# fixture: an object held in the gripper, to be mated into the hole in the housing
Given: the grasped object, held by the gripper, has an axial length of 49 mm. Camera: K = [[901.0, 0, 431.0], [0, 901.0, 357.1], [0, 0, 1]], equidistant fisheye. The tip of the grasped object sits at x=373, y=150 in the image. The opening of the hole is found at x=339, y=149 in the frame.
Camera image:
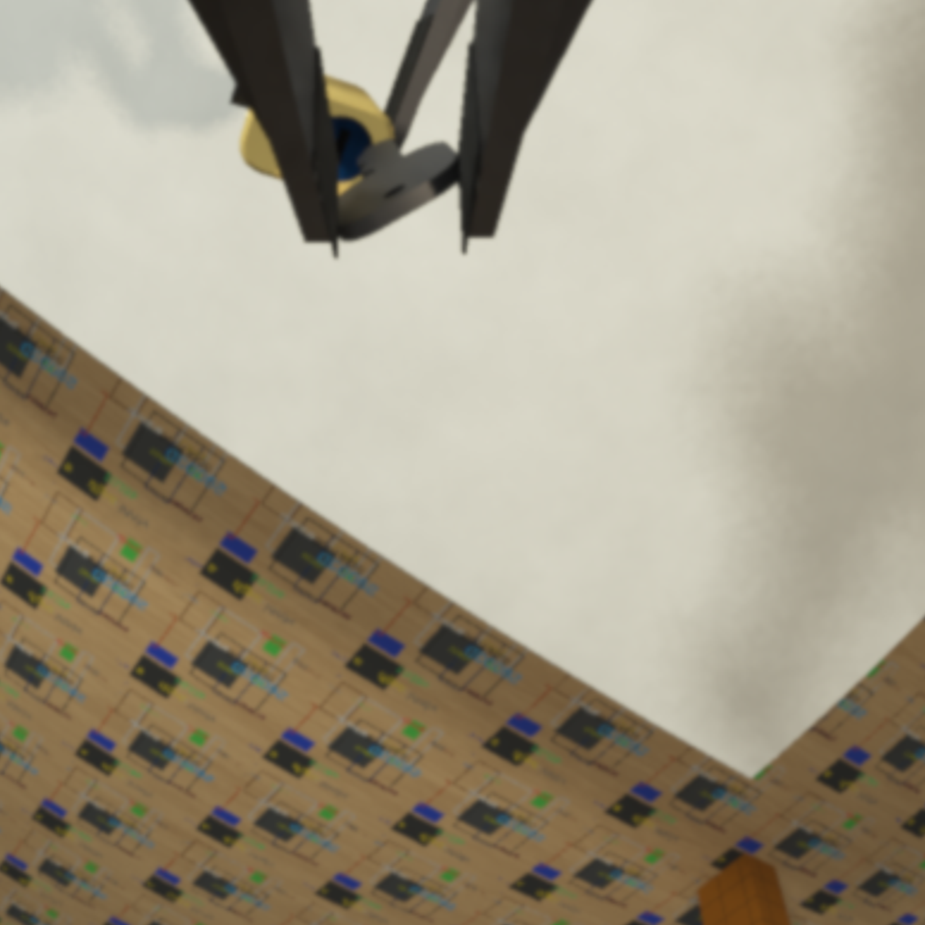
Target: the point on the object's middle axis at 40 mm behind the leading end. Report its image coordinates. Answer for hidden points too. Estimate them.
x=396, y=193
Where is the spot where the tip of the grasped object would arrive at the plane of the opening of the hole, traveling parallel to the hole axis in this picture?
x=371, y=146
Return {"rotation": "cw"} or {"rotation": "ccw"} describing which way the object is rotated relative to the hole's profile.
{"rotation": "cw"}
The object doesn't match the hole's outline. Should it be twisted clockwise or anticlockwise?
anticlockwise
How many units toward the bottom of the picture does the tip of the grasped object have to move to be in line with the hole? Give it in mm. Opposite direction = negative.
0
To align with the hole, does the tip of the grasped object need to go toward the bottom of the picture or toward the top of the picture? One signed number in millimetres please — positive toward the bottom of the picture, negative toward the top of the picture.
0
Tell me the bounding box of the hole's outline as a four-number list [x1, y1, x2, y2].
[326, 127, 352, 170]
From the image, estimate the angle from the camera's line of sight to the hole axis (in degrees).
10 deg
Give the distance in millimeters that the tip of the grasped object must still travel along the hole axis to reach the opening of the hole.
Can't tell exactly from nearly end-on: roughly 0 to 10 mm. A look from the side would settle it.
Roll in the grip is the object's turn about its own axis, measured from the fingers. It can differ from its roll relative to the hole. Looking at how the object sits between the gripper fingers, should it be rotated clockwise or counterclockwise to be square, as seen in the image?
Clockwise
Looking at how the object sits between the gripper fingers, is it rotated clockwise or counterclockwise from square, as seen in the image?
Counterclockwise
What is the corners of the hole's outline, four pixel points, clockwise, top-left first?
x=340, y=127, x=352, y=131, x=337, y=170, x=326, y=167
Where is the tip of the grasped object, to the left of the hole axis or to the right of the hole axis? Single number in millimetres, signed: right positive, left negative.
7
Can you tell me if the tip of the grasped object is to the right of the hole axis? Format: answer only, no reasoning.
yes
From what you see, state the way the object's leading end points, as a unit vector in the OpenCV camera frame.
[-0.16, -0.40, 0.90]
